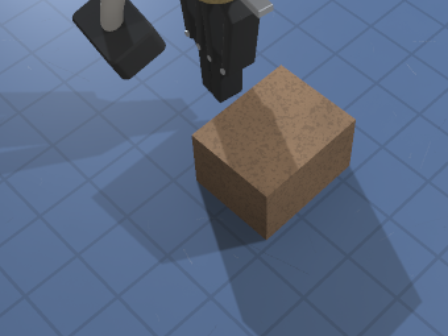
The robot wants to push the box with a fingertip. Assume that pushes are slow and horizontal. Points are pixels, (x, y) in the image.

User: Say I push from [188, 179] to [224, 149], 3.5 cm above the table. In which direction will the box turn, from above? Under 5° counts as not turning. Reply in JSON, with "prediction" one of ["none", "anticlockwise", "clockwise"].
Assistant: {"prediction": "clockwise"}
